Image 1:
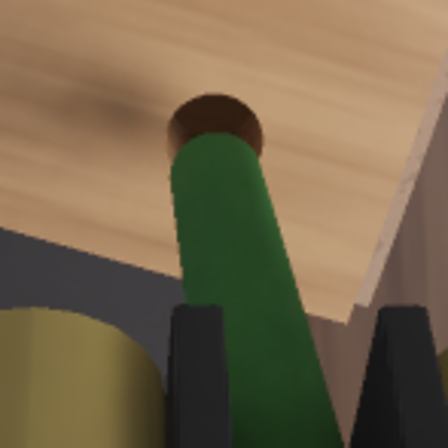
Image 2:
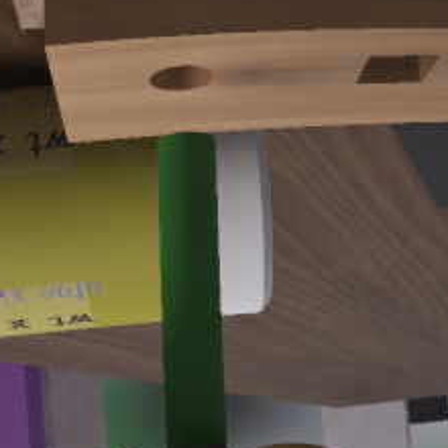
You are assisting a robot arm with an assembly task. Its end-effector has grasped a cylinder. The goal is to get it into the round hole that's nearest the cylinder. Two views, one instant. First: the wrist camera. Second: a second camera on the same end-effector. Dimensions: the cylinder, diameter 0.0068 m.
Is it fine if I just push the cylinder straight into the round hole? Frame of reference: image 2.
Not yet. Swing the cylinder's rear end 3.2° right, pivoting on its tip. Then slide it straight in.
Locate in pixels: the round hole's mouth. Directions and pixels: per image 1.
(214, 141)
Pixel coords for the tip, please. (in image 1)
(215, 176)
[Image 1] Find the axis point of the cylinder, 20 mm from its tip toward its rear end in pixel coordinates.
(239, 288)
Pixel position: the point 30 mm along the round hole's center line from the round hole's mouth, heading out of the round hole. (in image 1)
(221, 300)
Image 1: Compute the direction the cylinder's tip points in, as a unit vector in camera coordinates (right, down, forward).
[0.02, -0.27, 0.96]
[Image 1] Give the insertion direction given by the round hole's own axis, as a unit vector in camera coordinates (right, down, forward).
[0.07, -0.27, 0.96]
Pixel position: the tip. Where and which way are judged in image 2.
(186, 140)
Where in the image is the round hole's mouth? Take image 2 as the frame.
(181, 78)
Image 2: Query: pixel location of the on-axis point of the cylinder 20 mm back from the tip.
(191, 308)
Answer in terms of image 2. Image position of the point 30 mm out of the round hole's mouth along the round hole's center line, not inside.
(202, 323)
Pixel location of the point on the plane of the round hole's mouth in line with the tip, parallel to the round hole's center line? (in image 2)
(181, 78)
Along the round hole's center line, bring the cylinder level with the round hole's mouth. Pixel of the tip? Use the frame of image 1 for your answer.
(214, 141)
